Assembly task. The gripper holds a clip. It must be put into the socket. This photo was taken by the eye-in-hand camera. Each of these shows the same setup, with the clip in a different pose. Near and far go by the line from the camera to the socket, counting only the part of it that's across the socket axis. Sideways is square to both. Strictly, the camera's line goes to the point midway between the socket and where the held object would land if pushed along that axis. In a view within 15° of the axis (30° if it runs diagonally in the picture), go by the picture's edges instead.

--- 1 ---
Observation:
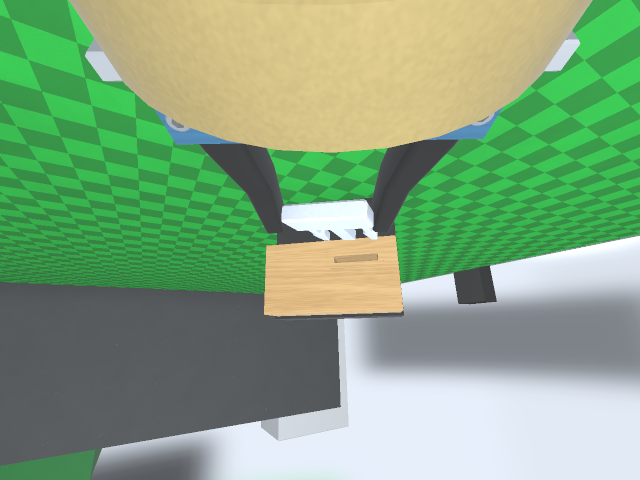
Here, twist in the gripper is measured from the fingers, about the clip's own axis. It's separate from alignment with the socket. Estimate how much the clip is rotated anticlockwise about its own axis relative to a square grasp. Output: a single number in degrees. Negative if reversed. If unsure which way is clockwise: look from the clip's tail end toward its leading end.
-4
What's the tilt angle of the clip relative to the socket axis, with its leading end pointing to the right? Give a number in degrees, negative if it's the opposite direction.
+9
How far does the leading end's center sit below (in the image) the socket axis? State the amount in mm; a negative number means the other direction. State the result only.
+4.0
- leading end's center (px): (350, 235)
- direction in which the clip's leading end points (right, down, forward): [0.35, 0.21, 0.91]

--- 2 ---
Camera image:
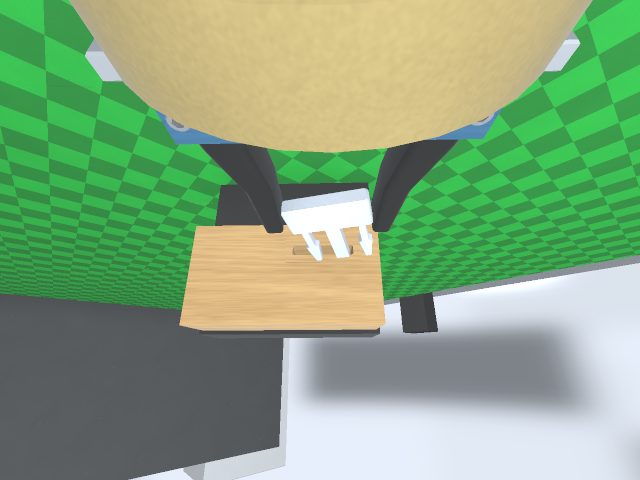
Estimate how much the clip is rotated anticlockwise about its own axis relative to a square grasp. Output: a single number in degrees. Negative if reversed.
-1
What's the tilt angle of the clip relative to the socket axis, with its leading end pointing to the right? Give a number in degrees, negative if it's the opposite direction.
+14
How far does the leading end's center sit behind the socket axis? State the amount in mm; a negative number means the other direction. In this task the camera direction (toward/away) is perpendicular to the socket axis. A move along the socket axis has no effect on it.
-3.6
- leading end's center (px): (343, 253)
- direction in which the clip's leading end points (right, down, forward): [0.25, 0.51, 0.82]

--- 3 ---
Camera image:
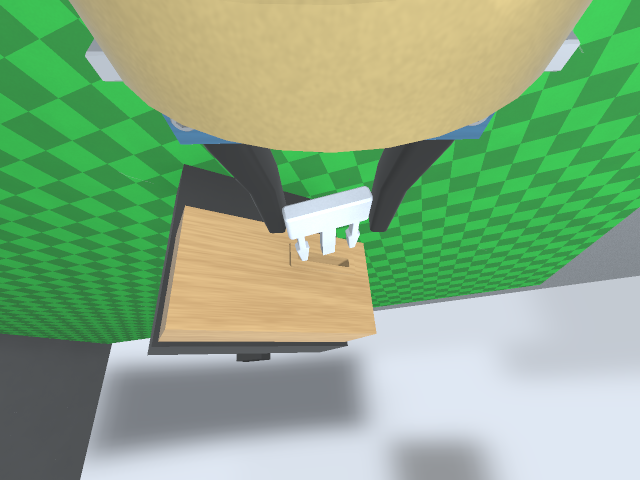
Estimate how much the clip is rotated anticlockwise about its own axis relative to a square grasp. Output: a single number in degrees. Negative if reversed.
+16
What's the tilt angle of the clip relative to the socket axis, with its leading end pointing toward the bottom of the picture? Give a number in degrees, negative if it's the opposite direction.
+19
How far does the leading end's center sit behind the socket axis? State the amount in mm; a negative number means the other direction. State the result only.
-1.2
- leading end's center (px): (327, 250)
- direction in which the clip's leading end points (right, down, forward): [0.02, 0.45, 0.89]

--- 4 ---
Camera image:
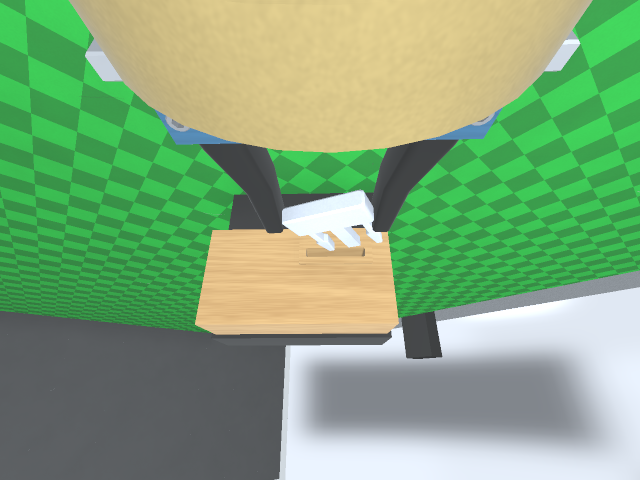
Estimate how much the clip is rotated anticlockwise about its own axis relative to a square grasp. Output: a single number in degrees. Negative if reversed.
+1
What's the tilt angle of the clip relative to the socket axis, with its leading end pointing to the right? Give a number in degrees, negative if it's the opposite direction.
+22
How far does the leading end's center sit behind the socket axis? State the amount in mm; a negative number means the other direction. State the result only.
+1.5
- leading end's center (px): (354, 242)
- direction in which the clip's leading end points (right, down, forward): [0.41, 0.32, 0.85]

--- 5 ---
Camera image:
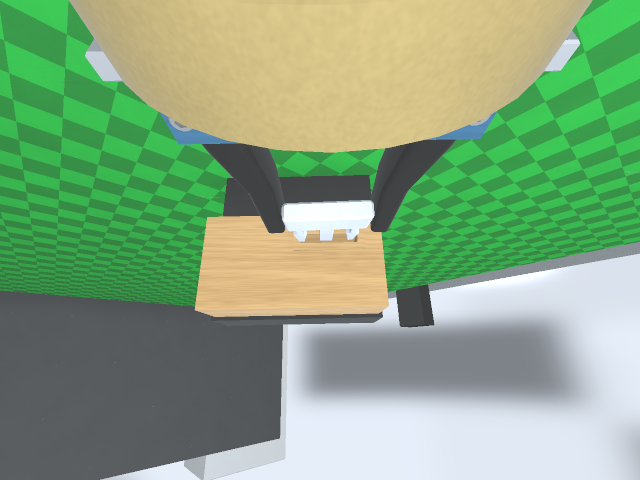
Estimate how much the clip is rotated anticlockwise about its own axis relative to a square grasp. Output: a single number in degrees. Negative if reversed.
+2
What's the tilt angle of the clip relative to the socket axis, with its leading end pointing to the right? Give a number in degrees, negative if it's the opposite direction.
-1
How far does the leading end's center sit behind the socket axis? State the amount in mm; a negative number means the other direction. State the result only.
-3.3
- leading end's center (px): (325, 236)
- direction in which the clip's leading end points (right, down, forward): [0.00, 0.22, 0.98]
